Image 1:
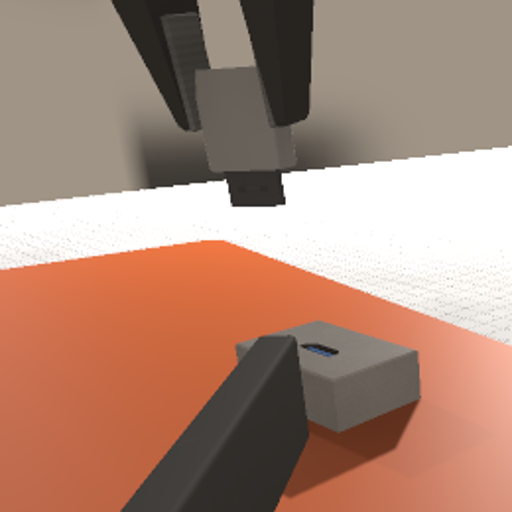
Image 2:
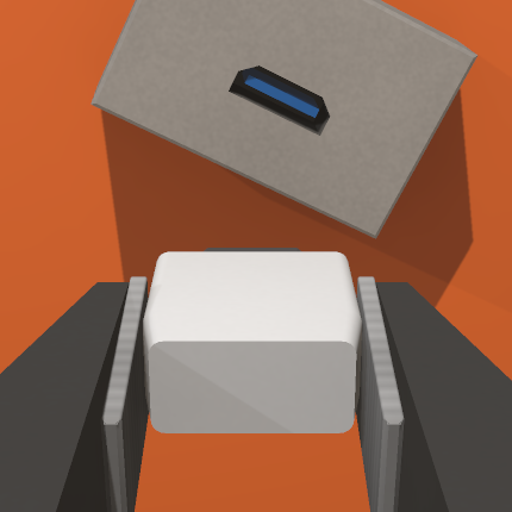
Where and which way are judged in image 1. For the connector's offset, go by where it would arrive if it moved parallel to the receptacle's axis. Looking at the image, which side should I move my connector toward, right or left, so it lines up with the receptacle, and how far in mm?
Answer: Right, 11 mm
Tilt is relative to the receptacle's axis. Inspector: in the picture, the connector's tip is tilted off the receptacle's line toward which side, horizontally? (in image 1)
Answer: Right
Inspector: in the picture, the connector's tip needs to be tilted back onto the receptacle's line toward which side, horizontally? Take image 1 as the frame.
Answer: Left
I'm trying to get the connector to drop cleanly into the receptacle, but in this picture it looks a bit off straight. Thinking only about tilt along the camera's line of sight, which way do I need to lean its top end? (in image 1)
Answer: Toward the camera
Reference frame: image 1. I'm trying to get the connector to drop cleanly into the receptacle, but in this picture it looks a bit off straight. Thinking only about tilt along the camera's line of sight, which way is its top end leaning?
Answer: Away from the camera
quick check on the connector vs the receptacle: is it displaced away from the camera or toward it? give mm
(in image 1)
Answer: toward the camera, 6 mm
